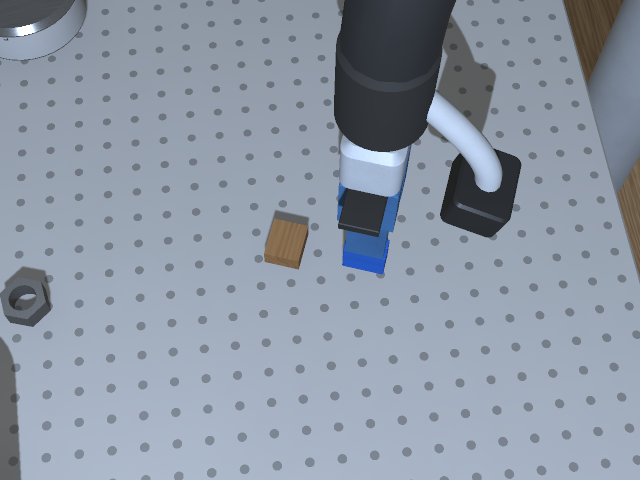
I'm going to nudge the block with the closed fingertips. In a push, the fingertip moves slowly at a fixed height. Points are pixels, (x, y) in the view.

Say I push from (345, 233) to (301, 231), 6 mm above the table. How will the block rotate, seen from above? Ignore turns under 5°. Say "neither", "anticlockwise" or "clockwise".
anticlockwise
